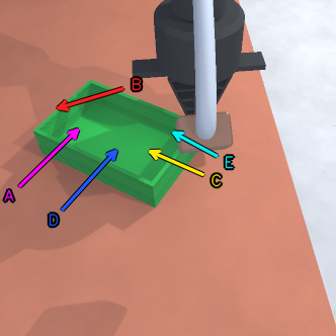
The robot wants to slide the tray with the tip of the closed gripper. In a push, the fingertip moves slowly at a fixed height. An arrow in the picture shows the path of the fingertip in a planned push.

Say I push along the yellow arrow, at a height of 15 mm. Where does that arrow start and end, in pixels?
From [202, 174] to [150, 151]

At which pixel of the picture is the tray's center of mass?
[120, 142]

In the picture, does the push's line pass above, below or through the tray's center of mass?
Through it

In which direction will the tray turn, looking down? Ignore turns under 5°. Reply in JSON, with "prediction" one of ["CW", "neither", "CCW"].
{"prediction": "neither"}
